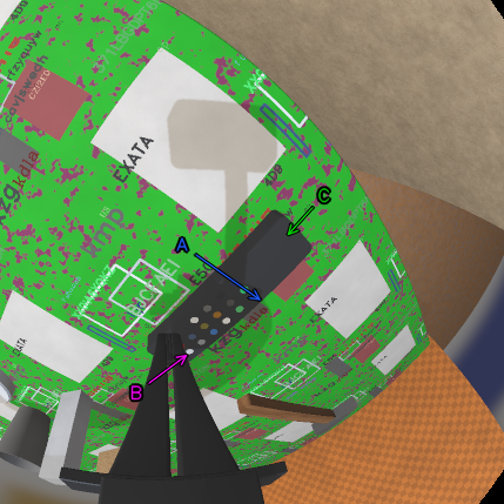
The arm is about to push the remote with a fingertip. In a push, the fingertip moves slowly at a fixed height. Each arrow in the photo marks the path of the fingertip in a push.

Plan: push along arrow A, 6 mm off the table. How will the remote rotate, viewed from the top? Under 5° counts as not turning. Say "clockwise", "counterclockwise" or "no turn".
clockwise
